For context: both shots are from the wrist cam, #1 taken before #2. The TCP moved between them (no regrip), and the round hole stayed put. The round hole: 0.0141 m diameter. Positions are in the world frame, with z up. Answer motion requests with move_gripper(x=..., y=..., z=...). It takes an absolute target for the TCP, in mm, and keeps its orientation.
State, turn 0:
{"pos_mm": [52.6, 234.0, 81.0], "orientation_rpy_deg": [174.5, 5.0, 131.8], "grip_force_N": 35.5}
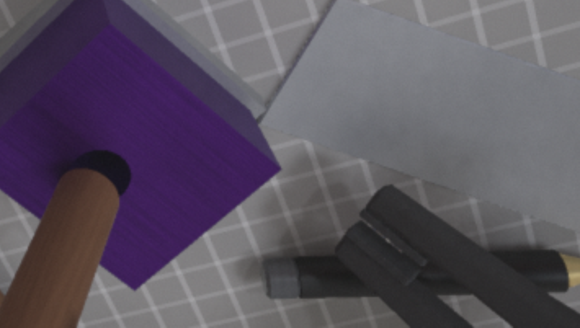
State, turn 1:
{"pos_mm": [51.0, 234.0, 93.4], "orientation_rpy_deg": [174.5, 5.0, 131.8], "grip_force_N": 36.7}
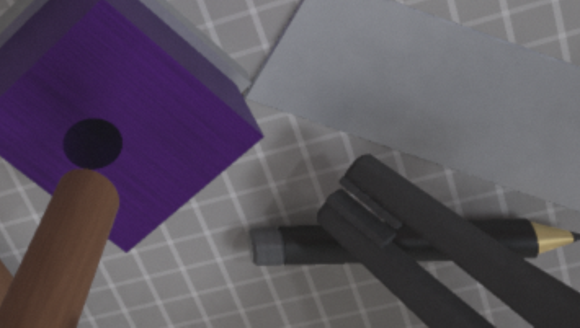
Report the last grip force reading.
36.7 N
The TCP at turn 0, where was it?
[52.6, 234.0, 81.0]
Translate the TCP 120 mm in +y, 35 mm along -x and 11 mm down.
move_gripper(x=16.0, y=354.0, z=82.4)
